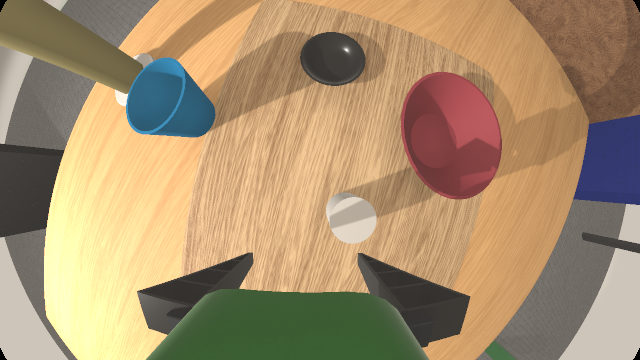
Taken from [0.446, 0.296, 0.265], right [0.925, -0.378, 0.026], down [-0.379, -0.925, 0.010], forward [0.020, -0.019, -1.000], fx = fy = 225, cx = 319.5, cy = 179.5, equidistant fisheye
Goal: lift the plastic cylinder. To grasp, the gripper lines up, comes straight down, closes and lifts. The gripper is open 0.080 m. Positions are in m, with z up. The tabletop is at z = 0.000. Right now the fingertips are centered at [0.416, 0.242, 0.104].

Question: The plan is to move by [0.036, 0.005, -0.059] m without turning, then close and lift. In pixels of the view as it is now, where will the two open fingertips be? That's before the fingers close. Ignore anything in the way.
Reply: [298, 221] and [377, 220]

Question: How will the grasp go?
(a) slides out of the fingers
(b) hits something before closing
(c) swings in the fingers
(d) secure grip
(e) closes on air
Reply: d

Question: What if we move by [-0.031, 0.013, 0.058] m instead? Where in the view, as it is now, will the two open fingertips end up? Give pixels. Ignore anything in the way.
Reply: [175, 284] and [313, 298]

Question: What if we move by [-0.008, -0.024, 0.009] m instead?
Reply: [254, 291] and [360, 292]

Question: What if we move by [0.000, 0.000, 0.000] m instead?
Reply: [253, 257] and [358, 258]

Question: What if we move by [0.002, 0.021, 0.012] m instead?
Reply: [238, 236] and [352, 238]

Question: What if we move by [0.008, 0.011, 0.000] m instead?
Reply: [255, 241] and [362, 241]

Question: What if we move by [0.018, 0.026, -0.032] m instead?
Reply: [268, 213] and [359, 213]

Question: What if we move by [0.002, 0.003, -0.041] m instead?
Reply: [264, 239] and [350, 239]

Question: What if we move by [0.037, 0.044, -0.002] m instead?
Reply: [273, 186] and [381, 186]
